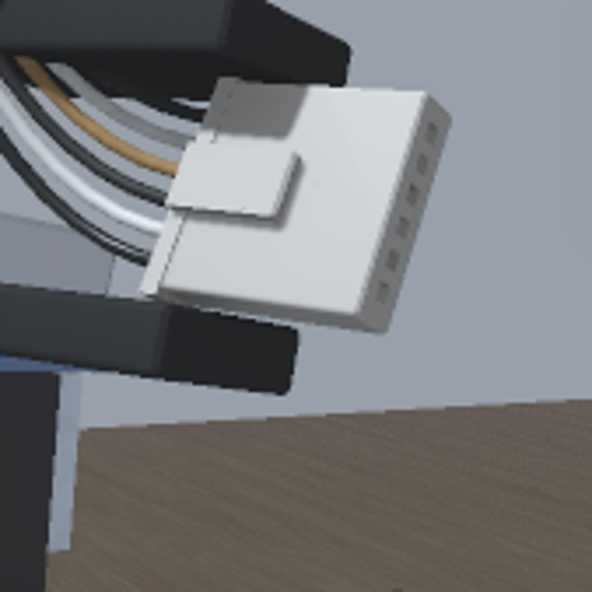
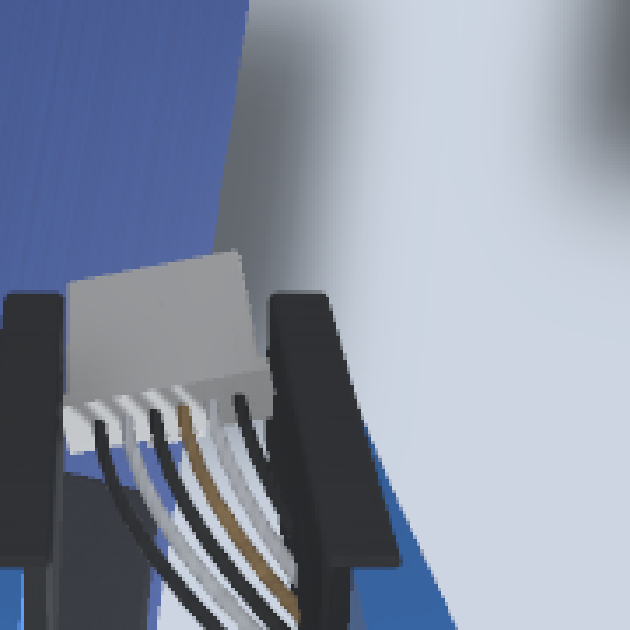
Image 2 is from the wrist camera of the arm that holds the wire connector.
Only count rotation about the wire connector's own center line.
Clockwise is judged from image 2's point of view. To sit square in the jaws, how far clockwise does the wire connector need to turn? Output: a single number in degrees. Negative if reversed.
12

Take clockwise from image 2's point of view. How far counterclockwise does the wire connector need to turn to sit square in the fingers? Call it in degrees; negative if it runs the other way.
-12

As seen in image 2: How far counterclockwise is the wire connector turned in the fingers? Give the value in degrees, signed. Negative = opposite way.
12

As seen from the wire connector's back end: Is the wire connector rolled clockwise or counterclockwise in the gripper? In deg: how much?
Counterclockwise, 12°
